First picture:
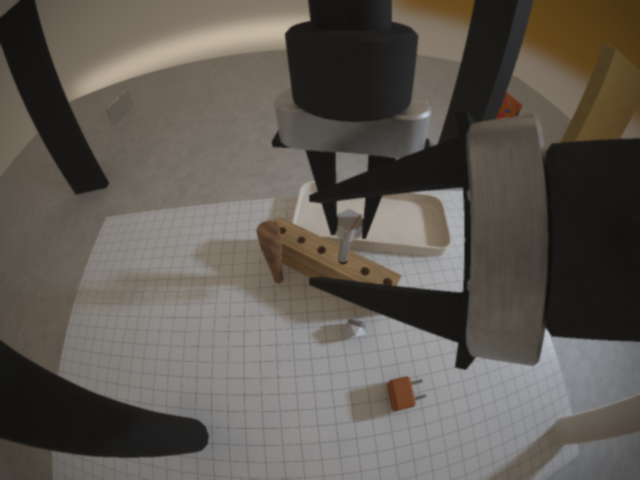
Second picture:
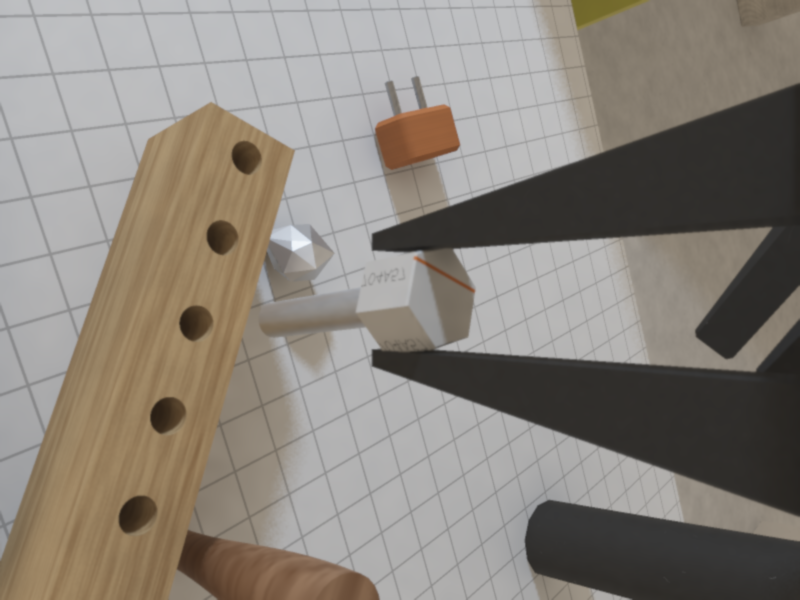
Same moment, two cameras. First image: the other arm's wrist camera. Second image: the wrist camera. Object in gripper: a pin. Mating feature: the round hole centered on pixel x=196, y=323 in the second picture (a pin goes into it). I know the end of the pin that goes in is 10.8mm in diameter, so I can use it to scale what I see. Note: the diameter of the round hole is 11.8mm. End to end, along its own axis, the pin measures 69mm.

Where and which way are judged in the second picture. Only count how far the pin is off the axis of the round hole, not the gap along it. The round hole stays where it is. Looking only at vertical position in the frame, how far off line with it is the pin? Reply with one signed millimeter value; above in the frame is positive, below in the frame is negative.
-1.1 mm
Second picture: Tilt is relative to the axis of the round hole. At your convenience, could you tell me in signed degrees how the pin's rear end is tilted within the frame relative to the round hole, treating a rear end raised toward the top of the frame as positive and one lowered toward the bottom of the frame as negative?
+2°
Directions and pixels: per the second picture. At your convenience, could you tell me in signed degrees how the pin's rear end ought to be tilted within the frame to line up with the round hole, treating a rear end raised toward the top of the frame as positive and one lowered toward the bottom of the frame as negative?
-2°
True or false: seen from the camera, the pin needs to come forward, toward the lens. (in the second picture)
True
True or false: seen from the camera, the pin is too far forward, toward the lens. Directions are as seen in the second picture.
False
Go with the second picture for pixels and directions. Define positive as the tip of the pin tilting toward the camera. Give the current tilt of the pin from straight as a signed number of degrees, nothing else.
4
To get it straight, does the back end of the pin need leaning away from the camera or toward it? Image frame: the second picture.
Toward the camera
